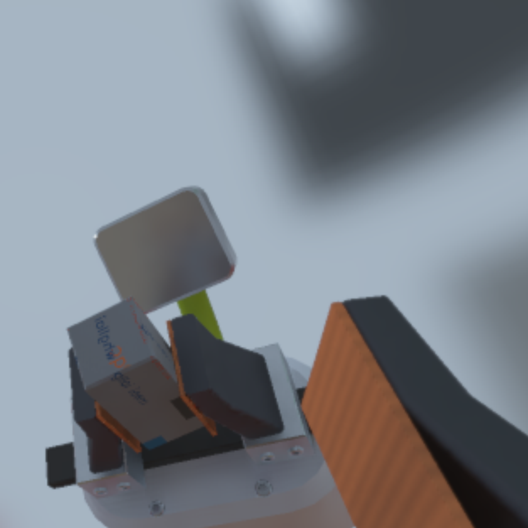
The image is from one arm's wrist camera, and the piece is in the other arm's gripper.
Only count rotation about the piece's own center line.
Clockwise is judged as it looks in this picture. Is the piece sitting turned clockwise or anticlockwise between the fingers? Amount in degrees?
Anticlockwise, 11°
